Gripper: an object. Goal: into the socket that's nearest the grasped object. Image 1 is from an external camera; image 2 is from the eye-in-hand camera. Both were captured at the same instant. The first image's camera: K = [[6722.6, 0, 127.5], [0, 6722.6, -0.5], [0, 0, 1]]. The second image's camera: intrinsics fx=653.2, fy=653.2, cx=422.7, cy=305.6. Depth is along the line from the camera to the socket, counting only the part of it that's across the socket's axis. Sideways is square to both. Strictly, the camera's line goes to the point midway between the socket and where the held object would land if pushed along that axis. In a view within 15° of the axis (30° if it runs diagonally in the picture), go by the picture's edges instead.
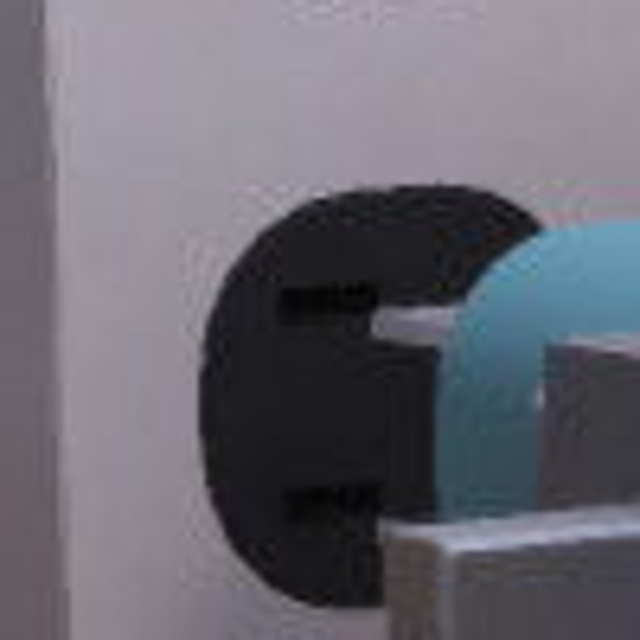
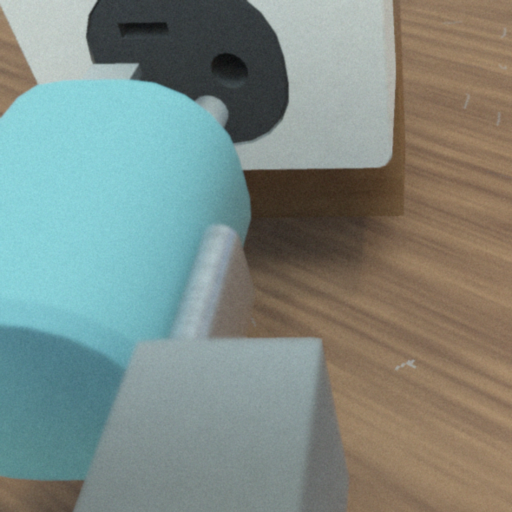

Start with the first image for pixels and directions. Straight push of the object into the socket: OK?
Yes. It's lined up and straight, so guide it straight in.
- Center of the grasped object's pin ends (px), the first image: (485, 416)
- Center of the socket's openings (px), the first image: (400, 397)
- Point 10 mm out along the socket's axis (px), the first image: (482, 411)
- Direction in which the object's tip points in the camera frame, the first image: [-0.48, -0.04, 0.88]
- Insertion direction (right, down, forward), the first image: [-0.48, -0.04, 0.88]
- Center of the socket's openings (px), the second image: (191, 71)
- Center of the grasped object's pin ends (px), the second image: (170, 110)
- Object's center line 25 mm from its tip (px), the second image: (113, 223)
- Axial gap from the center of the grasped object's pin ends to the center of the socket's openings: 11.0 mm
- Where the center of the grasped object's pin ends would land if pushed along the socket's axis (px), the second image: (188, 72)
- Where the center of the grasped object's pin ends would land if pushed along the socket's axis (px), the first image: (394, 400)
